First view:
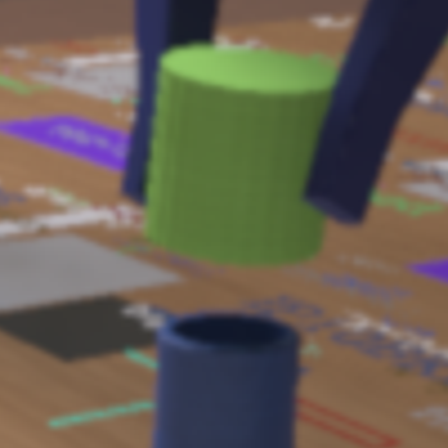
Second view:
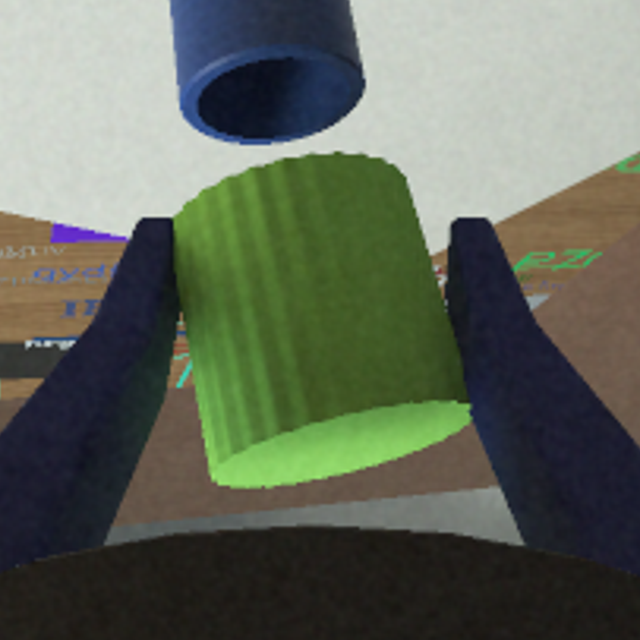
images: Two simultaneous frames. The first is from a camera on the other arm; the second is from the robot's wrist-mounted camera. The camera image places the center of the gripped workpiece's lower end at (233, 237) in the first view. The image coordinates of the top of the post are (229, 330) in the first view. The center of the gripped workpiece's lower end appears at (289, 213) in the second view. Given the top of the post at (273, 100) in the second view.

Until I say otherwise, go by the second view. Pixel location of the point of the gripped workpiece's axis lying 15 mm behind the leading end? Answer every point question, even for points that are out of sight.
(320, 343)

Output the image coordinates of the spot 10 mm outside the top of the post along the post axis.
(284, 176)

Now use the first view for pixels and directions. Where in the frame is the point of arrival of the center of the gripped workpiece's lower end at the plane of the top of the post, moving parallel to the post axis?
(228, 330)

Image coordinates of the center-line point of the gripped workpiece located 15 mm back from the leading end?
(244, 140)

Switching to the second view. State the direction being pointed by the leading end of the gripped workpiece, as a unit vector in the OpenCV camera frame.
[-0.23, -0.85, 0.48]

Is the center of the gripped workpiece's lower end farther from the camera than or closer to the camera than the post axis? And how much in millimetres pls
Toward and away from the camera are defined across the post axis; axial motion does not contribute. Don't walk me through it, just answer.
0.2 mm farther

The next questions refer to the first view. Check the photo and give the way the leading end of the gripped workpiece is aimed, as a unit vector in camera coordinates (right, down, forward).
[-0.07, 0.91, 0.41]

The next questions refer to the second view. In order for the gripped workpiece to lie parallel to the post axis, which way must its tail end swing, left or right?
left

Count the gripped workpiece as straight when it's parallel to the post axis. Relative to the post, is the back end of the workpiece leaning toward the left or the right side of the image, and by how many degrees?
Toward the right side, 5 degrees

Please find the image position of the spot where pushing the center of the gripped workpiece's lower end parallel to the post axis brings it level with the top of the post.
(273, 101)

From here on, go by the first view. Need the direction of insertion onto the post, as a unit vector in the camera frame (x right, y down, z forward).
[-0.01, 0.94, 0.35]
